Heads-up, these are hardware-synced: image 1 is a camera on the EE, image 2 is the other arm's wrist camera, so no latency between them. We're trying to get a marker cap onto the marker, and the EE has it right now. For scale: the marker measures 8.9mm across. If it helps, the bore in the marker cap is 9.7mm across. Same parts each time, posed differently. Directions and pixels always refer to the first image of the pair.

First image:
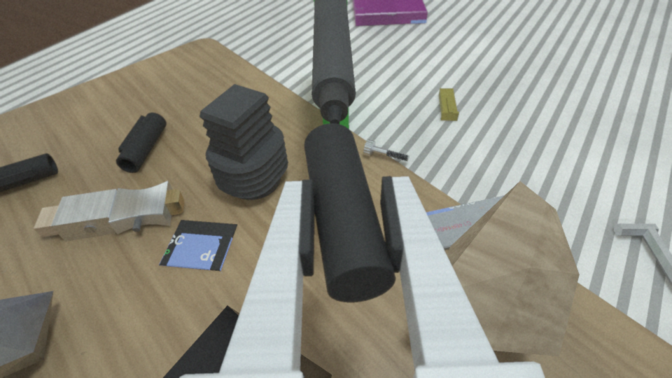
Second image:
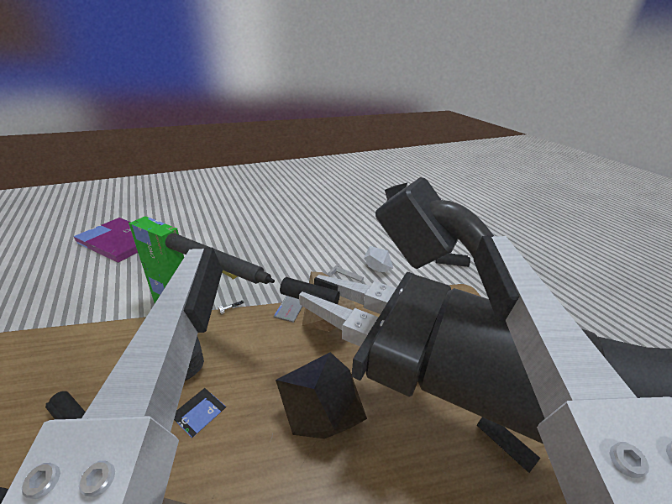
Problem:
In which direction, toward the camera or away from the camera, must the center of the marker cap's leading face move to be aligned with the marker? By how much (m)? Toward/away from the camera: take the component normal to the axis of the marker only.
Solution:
Away, 0.0017 m
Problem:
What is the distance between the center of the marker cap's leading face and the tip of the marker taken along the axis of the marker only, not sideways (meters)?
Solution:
0.0102 m

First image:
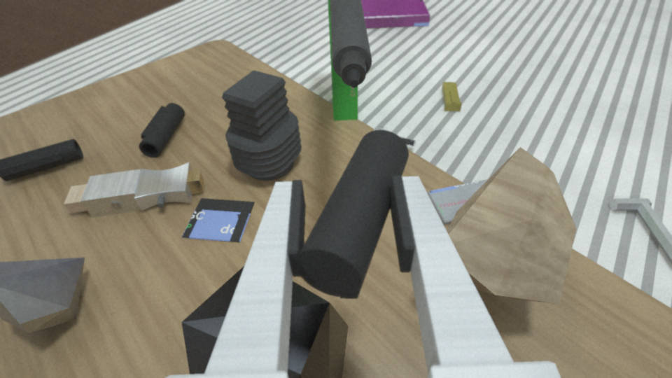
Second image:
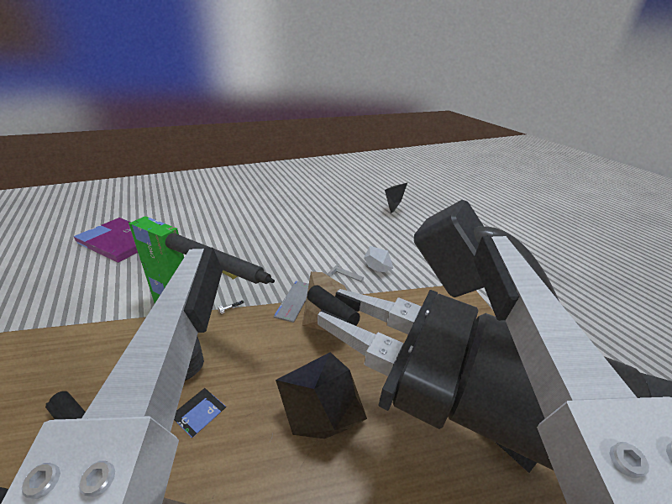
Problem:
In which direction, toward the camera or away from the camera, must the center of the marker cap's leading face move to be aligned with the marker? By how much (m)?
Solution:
Toward, 0.0022 m
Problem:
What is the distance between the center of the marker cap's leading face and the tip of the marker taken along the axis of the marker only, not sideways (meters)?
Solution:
0.0312 m

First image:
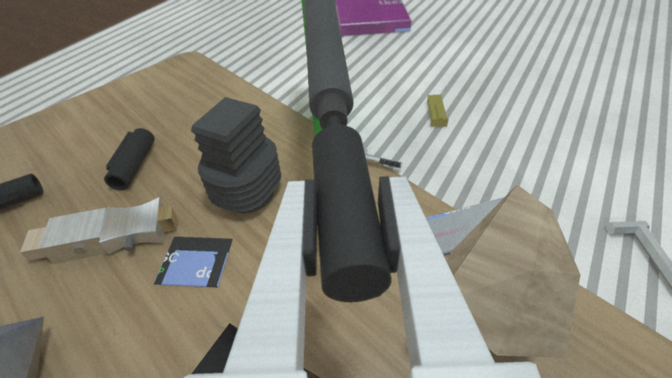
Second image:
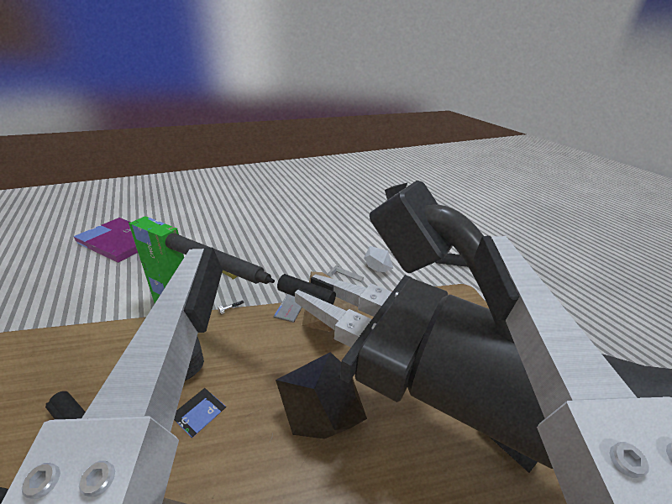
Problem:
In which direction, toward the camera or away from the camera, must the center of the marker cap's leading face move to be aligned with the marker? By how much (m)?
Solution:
Away, 0.0024 m
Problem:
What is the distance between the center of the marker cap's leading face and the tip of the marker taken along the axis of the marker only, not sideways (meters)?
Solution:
0.0075 m
